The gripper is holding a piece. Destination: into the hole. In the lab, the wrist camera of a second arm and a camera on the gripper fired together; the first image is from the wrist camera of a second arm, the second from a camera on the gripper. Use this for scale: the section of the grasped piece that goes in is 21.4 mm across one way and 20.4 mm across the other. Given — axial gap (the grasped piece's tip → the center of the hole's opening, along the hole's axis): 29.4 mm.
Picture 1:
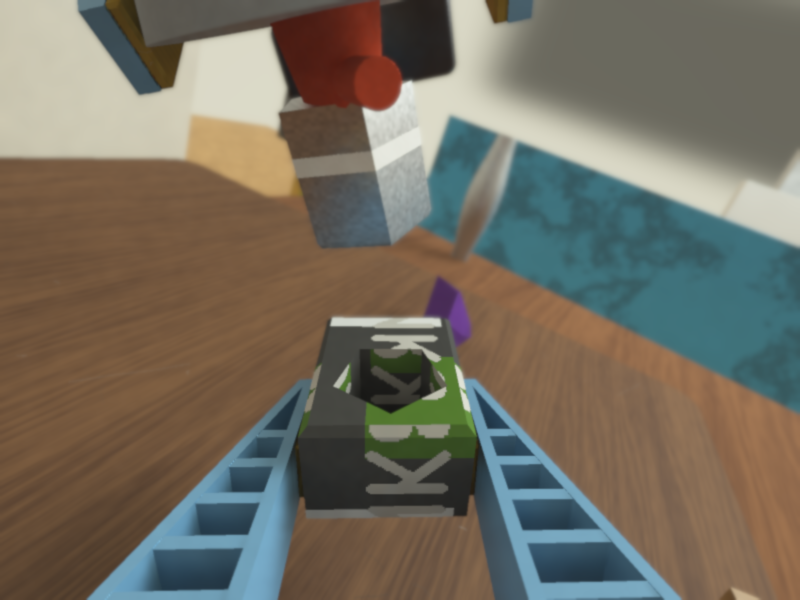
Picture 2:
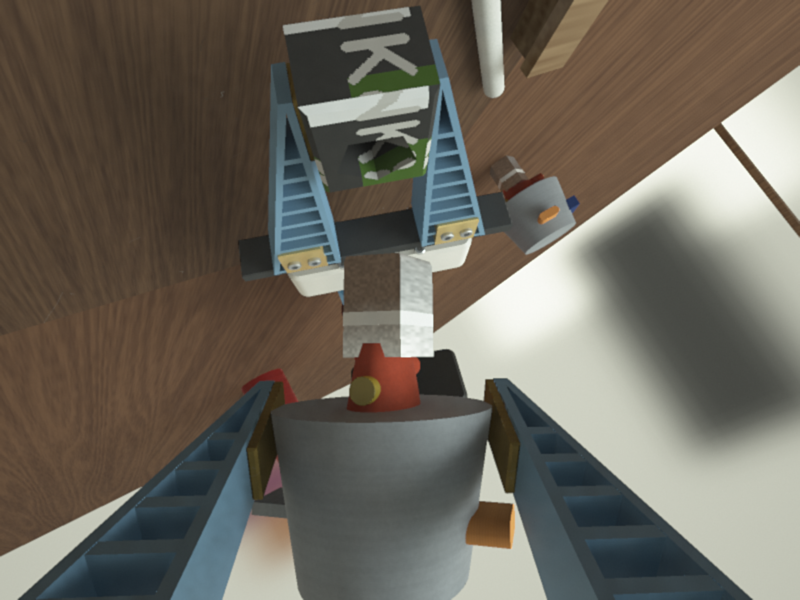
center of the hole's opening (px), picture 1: [390, 374]
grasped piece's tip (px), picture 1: [371, 225]
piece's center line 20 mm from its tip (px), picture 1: [345, 111]
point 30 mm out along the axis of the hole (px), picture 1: [392, 232]
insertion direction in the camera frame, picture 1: [-0.03, 0.90, 0.45]
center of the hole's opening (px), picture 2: [376, 159]
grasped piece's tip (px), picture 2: [385, 261]
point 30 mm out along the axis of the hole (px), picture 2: [400, 267]
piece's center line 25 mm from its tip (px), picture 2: [385, 367]
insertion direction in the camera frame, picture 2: [-0.21, -0.96, 0.19]
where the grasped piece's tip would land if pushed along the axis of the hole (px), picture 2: [361, 151]
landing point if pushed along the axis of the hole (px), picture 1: [373, 359]
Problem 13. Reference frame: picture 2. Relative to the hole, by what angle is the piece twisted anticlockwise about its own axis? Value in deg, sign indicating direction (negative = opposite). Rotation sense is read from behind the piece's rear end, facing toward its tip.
19
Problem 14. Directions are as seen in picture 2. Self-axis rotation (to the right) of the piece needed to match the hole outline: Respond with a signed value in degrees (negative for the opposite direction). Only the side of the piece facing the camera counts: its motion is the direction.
19
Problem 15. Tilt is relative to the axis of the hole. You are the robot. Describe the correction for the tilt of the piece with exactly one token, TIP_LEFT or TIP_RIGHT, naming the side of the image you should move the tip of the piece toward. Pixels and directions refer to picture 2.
TIP_LEFT
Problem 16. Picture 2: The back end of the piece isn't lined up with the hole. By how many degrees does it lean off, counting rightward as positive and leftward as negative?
-12°
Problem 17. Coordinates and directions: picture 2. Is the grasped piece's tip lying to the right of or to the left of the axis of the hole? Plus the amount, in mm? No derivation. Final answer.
3 mm left
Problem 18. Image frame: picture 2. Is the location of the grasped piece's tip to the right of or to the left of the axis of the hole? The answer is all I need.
left
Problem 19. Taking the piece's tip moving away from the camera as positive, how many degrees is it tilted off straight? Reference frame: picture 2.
-4°
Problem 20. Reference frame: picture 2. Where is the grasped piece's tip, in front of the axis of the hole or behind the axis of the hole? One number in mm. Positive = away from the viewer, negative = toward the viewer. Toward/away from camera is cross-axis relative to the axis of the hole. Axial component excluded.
-6
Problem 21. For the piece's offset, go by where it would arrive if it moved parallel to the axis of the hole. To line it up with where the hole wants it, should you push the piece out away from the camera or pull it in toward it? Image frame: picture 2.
Push out
